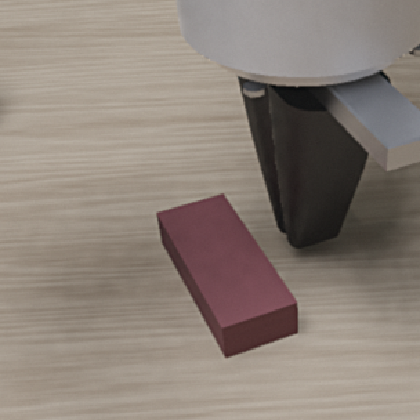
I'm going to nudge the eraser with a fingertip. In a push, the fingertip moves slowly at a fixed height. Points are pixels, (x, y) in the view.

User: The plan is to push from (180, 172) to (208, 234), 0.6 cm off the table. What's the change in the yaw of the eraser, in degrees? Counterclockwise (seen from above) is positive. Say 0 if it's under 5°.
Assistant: 0
